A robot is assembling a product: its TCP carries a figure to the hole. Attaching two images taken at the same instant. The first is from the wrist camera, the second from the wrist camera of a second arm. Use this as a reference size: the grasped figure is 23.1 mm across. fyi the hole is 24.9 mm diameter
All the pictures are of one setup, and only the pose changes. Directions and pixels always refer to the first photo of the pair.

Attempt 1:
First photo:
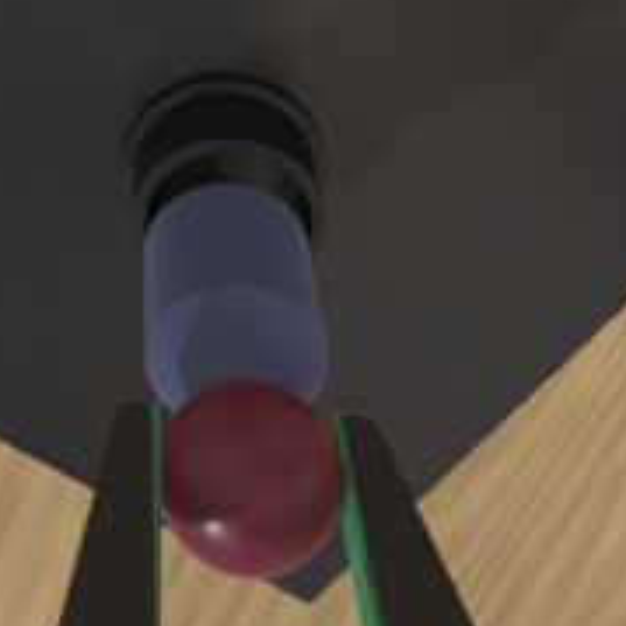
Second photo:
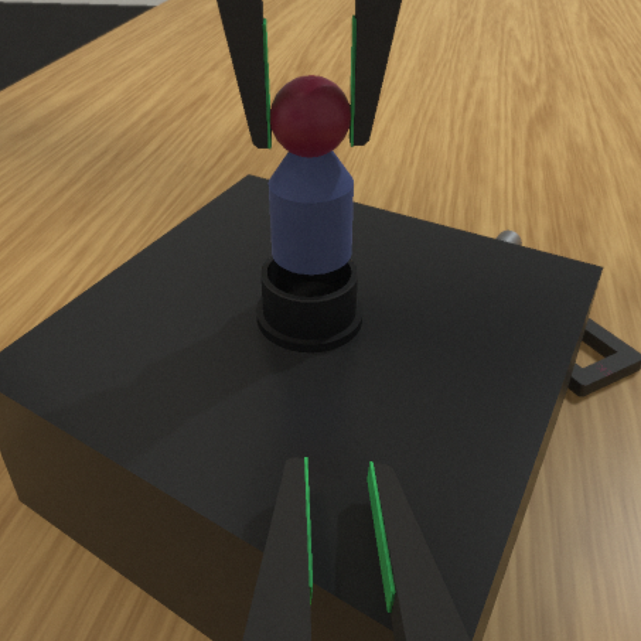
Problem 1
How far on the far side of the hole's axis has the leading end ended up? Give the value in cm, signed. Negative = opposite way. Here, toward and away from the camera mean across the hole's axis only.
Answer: -0.03
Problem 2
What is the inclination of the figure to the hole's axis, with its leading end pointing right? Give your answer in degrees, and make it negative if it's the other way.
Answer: 0
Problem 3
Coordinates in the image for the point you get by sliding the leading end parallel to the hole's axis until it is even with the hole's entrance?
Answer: (223, 222)

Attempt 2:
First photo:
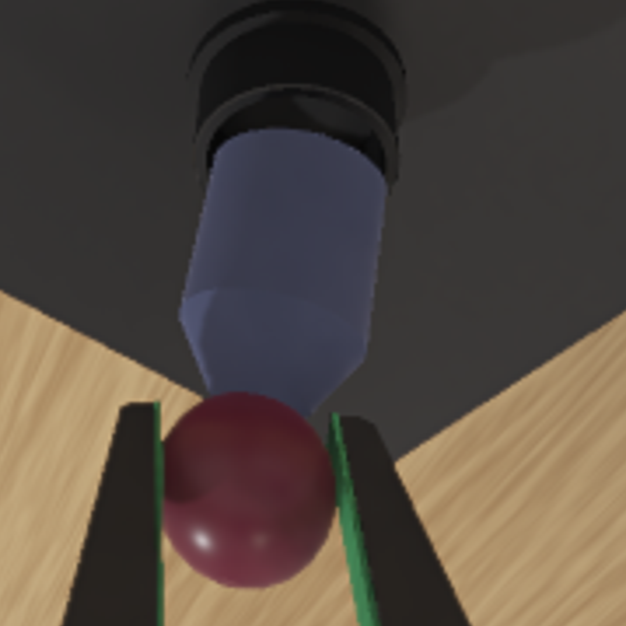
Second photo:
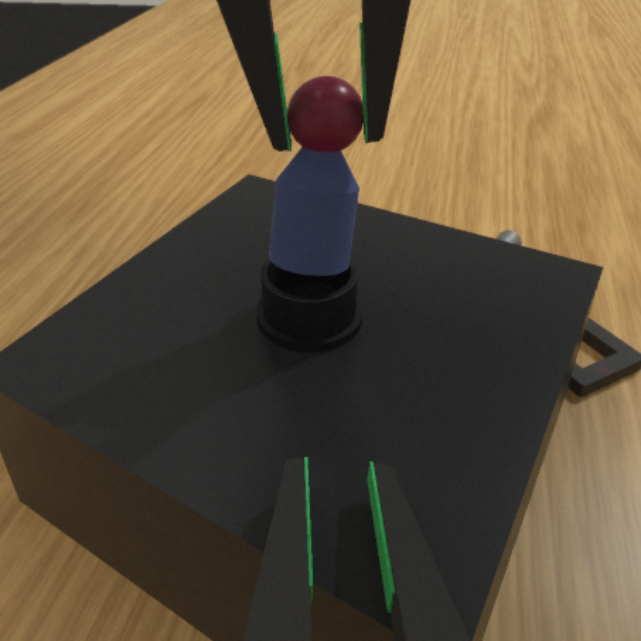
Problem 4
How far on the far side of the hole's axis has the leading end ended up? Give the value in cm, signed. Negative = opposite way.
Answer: -0.32
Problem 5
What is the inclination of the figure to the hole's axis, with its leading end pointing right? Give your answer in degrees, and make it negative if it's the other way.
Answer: 8
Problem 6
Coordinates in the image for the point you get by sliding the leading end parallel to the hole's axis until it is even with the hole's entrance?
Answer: (299, 147)

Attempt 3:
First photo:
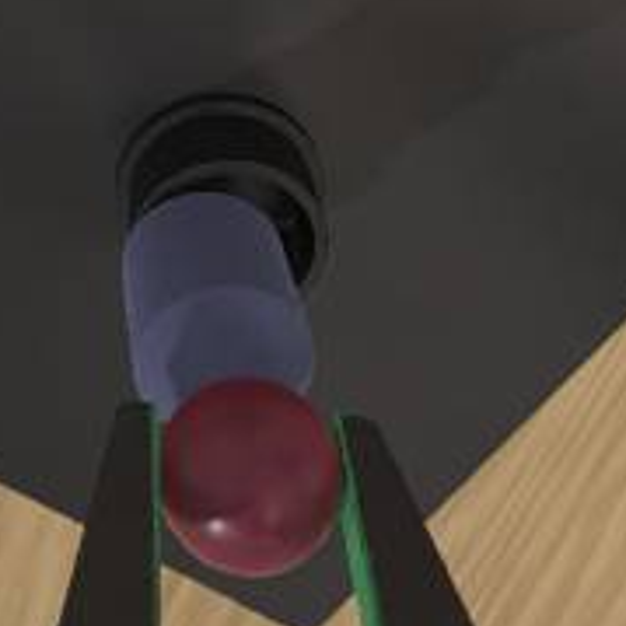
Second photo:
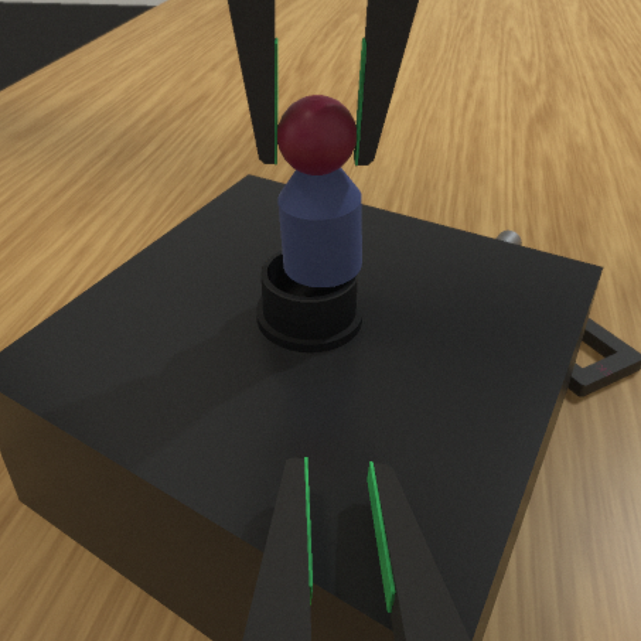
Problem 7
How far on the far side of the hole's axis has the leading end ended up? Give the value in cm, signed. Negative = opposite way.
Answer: 0.05
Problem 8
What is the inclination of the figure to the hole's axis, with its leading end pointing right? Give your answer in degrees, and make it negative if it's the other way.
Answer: -3
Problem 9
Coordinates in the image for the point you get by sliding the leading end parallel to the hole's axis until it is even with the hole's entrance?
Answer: (200, 254)

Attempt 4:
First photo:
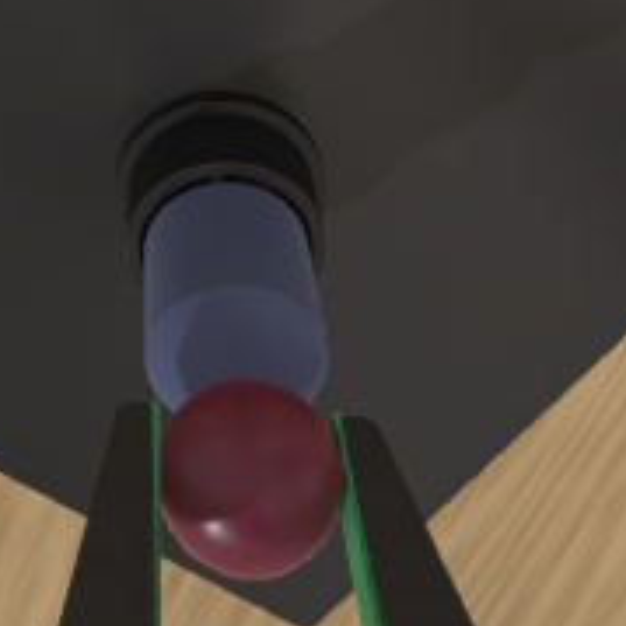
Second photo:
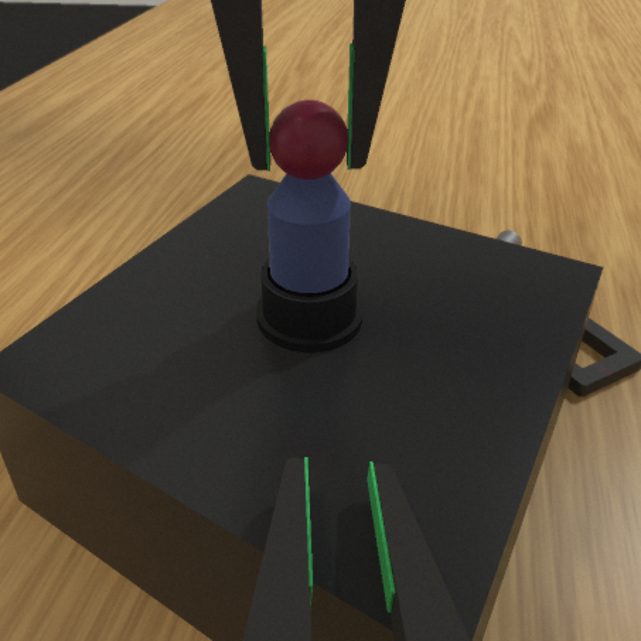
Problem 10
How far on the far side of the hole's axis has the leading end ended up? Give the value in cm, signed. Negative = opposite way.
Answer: 0.00
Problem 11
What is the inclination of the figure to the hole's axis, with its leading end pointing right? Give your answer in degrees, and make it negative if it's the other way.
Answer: 0
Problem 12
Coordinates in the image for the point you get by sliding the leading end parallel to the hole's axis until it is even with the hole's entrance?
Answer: (225, 249)

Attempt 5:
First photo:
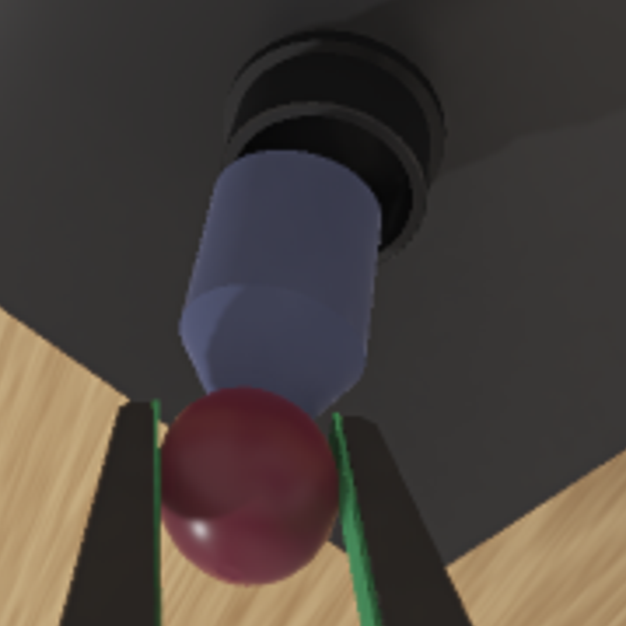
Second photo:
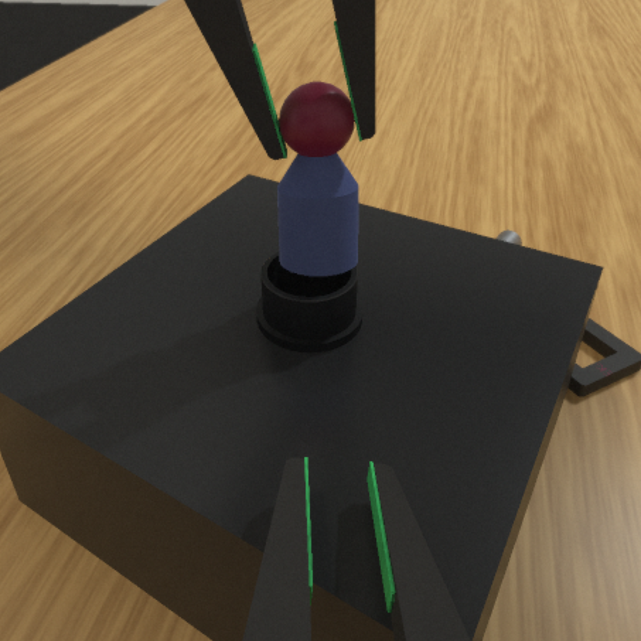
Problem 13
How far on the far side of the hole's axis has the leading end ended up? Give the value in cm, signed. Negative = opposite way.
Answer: 0.17
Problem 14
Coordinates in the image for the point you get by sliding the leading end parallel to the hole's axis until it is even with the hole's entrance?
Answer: (298, 197)

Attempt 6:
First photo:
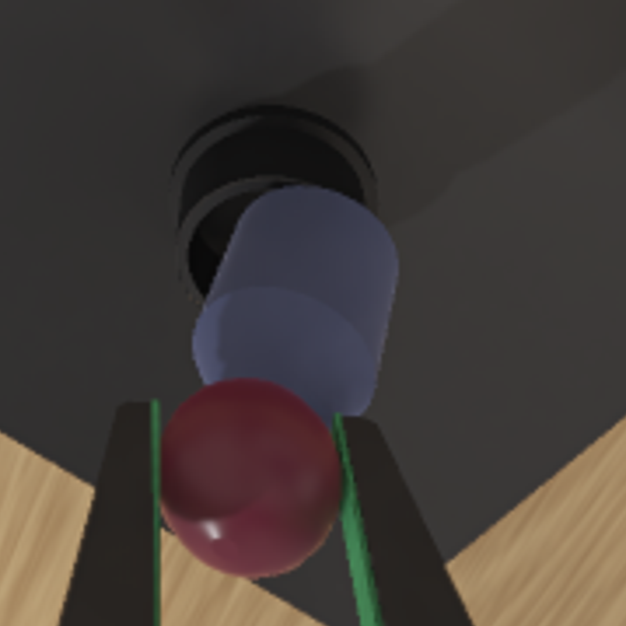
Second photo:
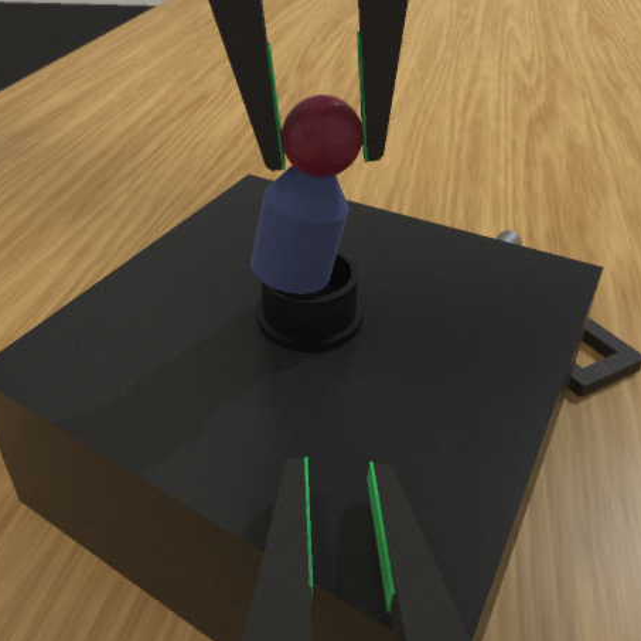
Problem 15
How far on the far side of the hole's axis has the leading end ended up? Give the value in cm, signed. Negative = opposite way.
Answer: -0.40
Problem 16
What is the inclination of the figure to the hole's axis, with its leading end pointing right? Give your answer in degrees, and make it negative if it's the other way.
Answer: 12
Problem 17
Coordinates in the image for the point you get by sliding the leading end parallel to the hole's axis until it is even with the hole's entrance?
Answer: (314, 238)
